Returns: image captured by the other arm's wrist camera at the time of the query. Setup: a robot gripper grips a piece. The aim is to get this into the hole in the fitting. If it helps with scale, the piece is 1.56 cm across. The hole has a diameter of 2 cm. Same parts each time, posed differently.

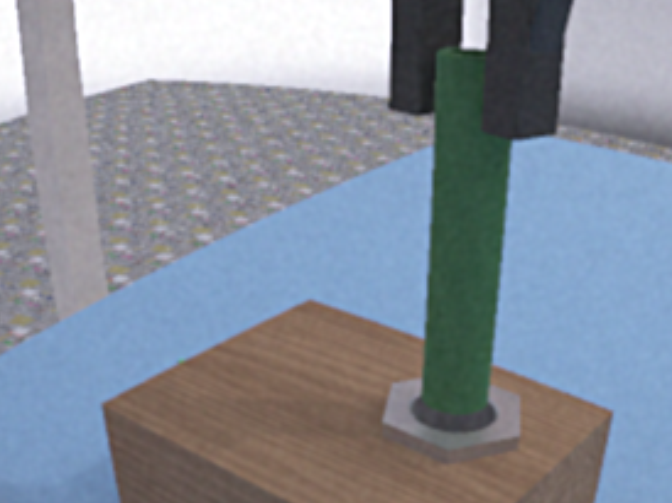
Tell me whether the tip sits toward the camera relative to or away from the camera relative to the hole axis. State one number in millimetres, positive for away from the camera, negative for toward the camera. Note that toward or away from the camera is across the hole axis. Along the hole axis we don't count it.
0.0
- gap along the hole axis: 3.1 mm

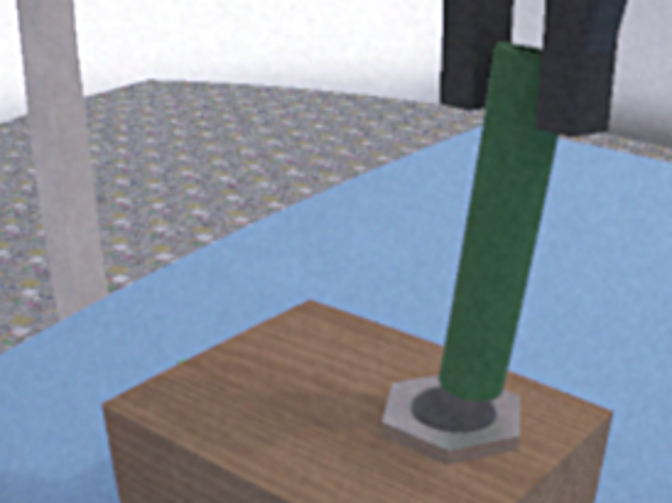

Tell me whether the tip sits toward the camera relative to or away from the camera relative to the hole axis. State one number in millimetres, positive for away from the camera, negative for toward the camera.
4.5
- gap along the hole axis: 4.5 mm
